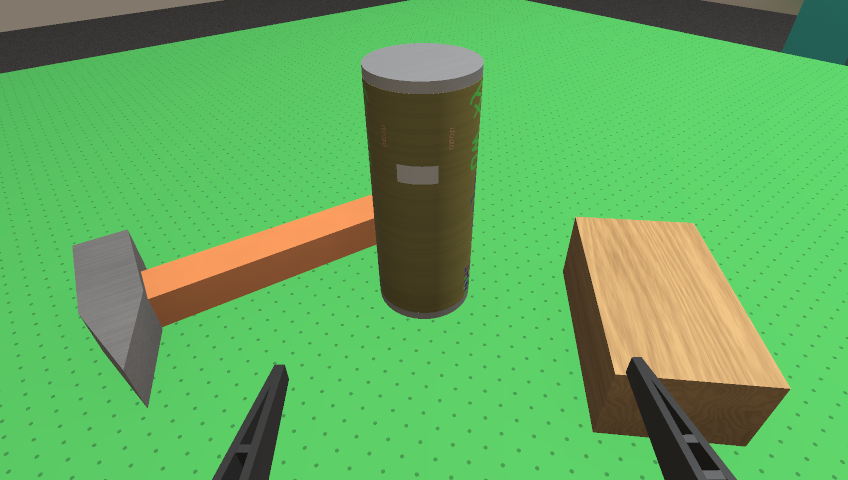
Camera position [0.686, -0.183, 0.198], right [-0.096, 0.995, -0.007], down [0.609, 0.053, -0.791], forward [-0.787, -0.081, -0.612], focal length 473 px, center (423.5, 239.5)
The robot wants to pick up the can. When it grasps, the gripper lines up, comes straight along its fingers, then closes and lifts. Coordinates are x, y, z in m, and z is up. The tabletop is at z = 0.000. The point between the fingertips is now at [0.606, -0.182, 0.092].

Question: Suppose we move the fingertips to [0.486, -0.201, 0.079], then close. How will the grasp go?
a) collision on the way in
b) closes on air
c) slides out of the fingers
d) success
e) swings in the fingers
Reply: d
